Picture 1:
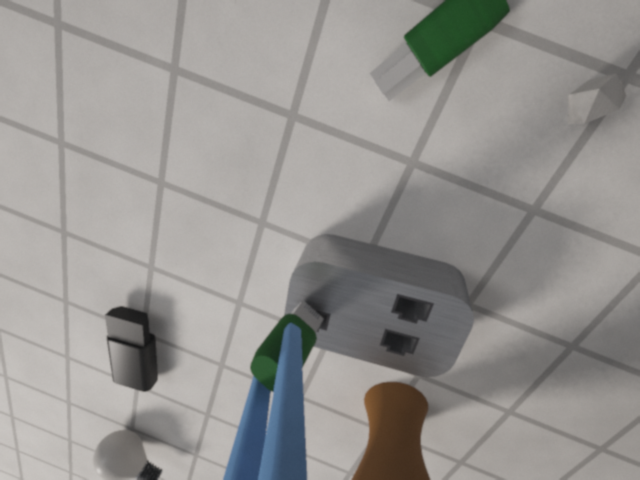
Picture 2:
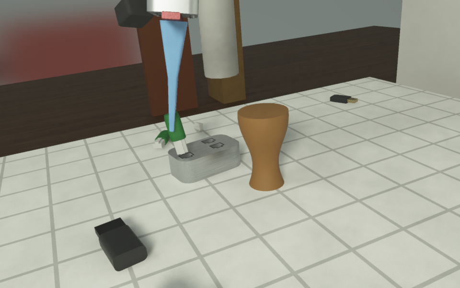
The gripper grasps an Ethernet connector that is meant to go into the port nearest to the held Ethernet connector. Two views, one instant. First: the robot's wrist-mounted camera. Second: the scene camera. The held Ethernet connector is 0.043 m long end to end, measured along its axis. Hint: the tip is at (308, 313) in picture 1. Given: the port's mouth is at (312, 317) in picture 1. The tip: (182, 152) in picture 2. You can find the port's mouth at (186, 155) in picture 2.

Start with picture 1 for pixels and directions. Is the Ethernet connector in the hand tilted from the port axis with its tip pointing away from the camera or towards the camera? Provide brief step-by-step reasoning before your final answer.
Tip at (308, 313)
30 mm back along its center line: (284, 352)
If it were straight, that would be at (289, 366)
The difference has a component of 10.3 px towards the camera
At about 2.03 px/mm, that's 10.3 / 2.03 = 5.1 mm
Its back end leans asin(5.1 / 30) = 10° that way, so its tip points away from the camera
Final answer: Away

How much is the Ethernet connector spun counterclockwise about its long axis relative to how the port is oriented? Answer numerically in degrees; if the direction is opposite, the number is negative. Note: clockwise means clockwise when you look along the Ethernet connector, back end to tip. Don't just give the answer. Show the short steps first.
Across its tip, its midline runs from (298, 304) to (318, 323)
Matched to the port, that would run from (295, 309) to (321, 318)
So it's rolled about 27° clockwise
Final answer: -27

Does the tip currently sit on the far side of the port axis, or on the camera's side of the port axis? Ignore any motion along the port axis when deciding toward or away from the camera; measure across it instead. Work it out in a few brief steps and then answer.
Picture 1: tip at (308, 313), port at (312, 317)
Picture 2: tip at (182, 152), port at (186, 155)
Let g be the gap along the axis, d the offset away from picture 1's camera, and s the offset to the right in picture 1
s ≈ -2.0 mm
In picture 1 it looks -1.0 mm out along the axis: 0.65 g + 0.76 d + 0.01 s = -1.0
In picture 2 it looks 3.4 mm out along the axis: 0.92 g - 0.38 d + 0.13 s = 3.4
Solving: g = 2.5 mm, d = -3.5 mm
Final answer: Camera's side

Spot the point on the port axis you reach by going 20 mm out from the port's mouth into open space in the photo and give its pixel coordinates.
(301, 350)

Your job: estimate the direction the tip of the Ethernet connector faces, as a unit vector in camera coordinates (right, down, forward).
[0.26, -0.28, 0.93]

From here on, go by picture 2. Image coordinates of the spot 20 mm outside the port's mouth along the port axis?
(183, 137)

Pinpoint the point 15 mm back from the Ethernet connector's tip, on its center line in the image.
(178, 139)

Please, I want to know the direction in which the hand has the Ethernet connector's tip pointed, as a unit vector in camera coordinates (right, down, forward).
[0.26, 0.93, 0.28]

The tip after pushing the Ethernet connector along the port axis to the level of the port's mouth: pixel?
(183, 154)

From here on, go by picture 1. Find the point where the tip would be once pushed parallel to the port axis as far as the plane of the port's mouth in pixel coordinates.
(309, 310)
